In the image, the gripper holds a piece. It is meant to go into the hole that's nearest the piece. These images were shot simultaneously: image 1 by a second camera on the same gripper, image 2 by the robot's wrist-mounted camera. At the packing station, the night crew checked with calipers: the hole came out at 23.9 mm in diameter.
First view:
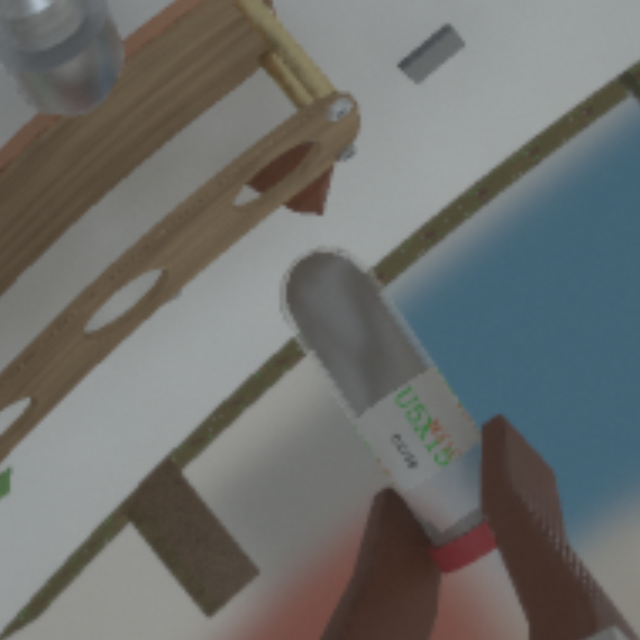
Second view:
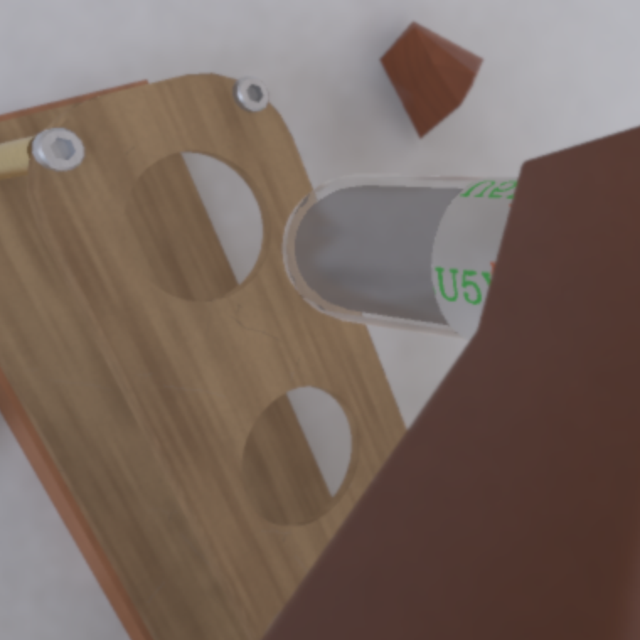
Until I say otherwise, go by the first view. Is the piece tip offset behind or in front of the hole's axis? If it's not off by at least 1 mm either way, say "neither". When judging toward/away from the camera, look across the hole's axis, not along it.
Behind
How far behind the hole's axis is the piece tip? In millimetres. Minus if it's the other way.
6
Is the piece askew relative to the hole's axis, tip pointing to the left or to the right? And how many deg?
Right, 5 degrees
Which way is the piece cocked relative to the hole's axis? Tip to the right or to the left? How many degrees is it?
Right, 5 degrees
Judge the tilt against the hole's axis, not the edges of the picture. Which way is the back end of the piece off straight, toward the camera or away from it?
Toward the camera, by 5°.
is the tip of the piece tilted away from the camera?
yes
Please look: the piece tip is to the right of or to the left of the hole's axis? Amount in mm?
Left, 7 mm
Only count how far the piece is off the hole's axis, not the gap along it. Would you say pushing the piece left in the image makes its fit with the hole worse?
Yes
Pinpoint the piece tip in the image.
(302, 257)
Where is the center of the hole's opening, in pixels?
(277, 177)
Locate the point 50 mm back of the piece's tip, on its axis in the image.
(426, 443)
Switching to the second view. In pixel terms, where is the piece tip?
(317, 244)
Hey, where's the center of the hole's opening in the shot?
(203, 226)
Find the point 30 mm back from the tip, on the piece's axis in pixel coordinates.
(456, 256)
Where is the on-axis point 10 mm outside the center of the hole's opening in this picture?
(242, 222)
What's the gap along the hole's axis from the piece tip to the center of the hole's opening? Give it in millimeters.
17 mm
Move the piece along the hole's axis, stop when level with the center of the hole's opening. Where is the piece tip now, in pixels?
(249, 249)
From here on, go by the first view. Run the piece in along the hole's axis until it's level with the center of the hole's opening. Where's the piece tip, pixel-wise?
(258, 201)
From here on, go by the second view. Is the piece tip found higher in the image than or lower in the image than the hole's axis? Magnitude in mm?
Lower, 4 mm
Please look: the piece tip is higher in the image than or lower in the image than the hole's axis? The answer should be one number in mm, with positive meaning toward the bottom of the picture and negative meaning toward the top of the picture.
4
